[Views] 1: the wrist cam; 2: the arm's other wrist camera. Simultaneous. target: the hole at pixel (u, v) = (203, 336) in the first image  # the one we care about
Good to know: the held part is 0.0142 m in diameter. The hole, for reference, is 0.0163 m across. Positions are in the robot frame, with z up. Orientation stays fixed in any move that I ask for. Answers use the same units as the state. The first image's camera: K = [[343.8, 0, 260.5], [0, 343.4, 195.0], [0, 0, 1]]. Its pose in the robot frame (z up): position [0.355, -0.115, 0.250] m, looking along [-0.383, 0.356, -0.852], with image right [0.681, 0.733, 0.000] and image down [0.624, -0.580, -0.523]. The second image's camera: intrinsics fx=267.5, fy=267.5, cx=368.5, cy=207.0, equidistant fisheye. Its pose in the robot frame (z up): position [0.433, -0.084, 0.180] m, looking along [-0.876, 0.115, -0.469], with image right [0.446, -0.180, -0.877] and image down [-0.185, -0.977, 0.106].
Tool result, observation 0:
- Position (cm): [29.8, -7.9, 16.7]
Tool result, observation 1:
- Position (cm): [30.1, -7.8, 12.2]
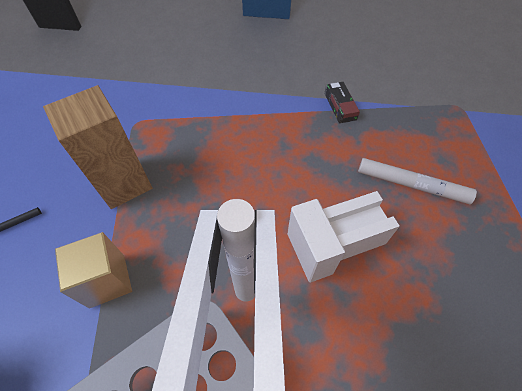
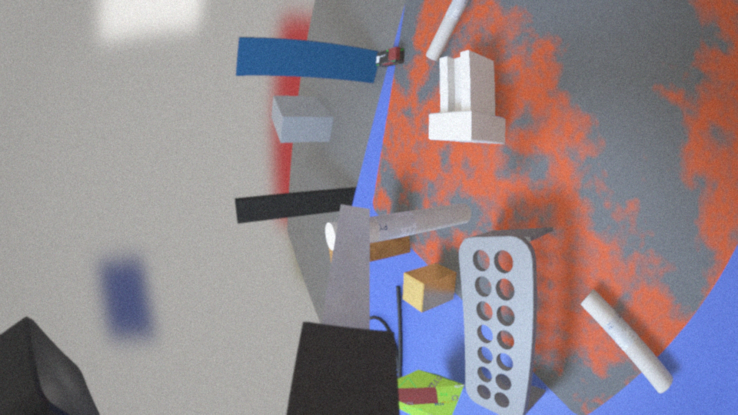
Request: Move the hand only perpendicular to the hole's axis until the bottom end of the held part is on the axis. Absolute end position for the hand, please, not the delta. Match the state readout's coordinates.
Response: [30.3, -11.4, 12.2]
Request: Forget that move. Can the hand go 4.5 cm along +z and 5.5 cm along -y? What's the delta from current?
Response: [0.0, -5.5, 4.5]
